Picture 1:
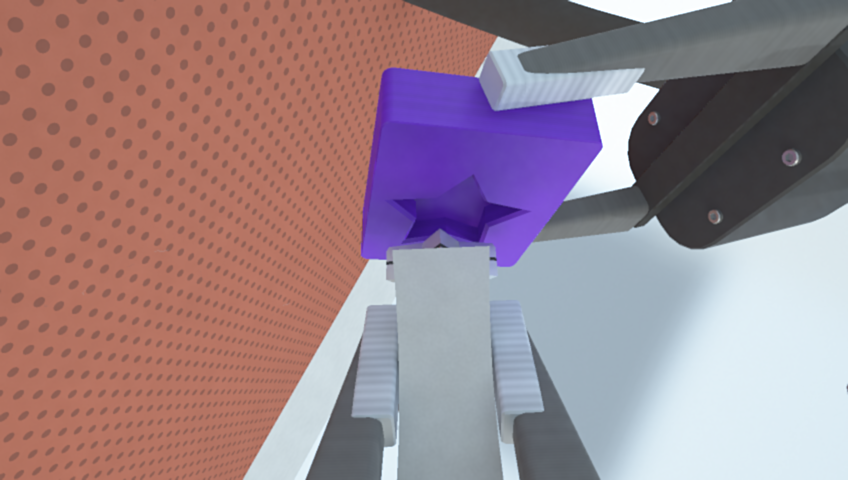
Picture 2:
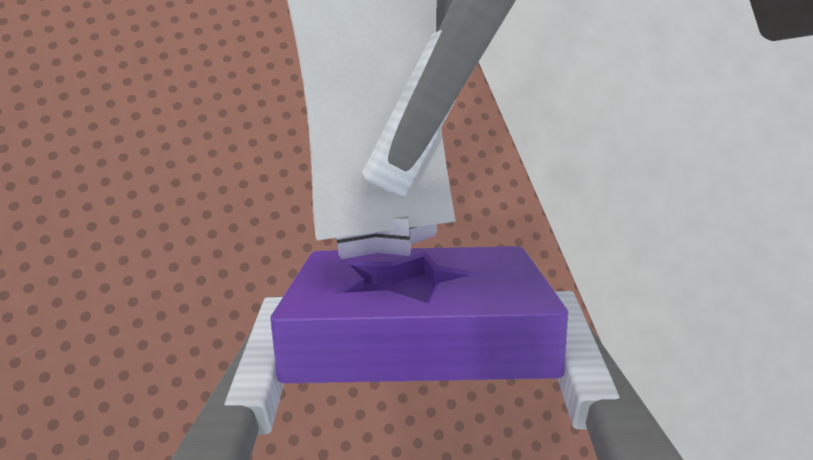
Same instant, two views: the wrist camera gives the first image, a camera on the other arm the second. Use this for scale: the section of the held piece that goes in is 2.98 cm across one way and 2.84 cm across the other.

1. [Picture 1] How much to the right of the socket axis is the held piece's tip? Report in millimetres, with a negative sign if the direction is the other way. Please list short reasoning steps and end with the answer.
Tip at [440, 251], socket at [454, 218]
Gap along the axis ≈ 8.1 mm
Pushed straight in, it lands at [439, 226]
Its miss has a component of 14.8 px to the left
Scale that way ≈ 3.5 px/mm
Offset = 14.8 / 3.5 = 4.2 mm
Answer: -4.2
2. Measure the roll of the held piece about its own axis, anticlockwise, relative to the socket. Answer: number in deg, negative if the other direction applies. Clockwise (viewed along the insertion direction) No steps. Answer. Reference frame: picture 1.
13
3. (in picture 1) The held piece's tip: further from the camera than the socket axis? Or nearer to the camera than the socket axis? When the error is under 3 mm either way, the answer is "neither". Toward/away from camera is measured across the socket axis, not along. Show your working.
Picture 1: tip at [440, 251], socket at [454, 218]
Picture 2: tip at [382, 243], socket at [403, 274]
Let g be the gap along the axis, d the offset away from picture 1's camera, and s the offset to the right in picture 1
s ≈ -4.2 mm
In picture 1 it looks 9.3 mm out along the axis: 0.86 g + 0.51 d + 0.01 s = 9.3
In picture 2 it looks -5.4 mm across the axis (right is positive): -0.98 d + 0.2 s = -5.4
Solving: g = 8.1 mm, d = 4.7 mm
Answer: further
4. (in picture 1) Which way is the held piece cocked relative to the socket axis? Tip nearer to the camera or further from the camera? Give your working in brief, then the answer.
If it were straight, the held piece would be seen about 63° from end-on
It's seen about 66° from end-on
Its back end leans 66 - 63 = 3° further from the camera, so its tip points nearer to the camera
Answer: nearer
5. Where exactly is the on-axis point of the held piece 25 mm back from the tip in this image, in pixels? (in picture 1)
[444, 338]
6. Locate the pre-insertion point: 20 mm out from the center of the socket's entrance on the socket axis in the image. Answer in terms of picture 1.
[457, 283]
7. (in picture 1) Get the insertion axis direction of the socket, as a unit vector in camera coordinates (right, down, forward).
[-0.02, -0.88, 0.47]
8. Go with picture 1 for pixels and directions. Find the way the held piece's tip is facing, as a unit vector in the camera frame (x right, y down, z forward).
[-0.02, -0.91, 0.42]
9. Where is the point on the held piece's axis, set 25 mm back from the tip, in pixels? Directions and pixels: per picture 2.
[373, 152]
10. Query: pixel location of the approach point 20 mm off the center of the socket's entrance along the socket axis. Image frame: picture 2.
[400, 203]
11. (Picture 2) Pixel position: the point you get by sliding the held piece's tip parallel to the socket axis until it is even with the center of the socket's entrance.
[383, 271]
